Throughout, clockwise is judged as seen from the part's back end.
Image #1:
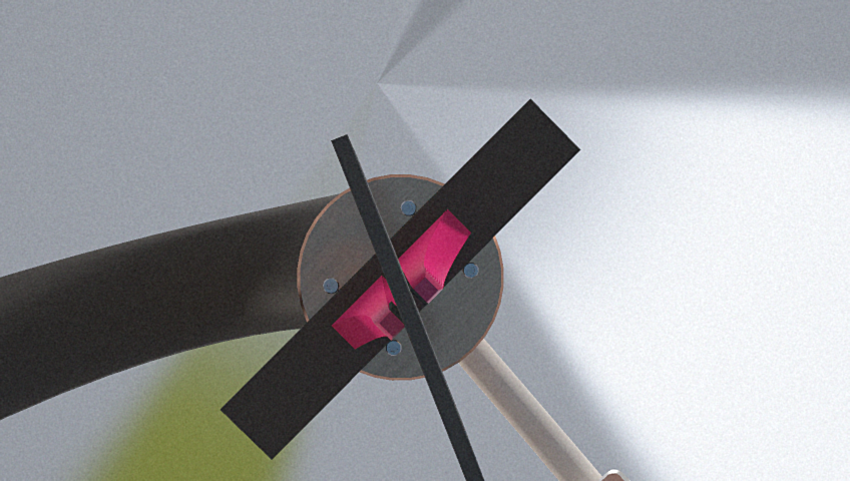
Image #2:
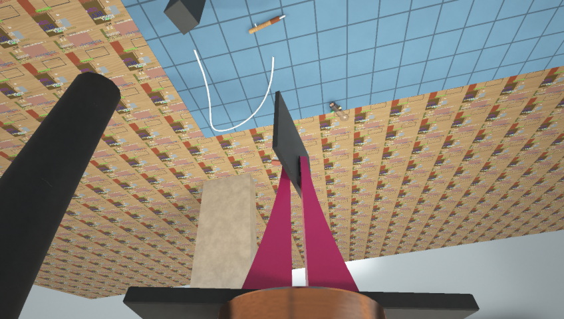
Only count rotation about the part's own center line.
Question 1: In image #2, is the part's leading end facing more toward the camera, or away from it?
Away

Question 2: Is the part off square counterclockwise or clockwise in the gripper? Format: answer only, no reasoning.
Counterclockwise

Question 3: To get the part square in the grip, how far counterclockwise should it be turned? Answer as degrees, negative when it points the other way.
-23
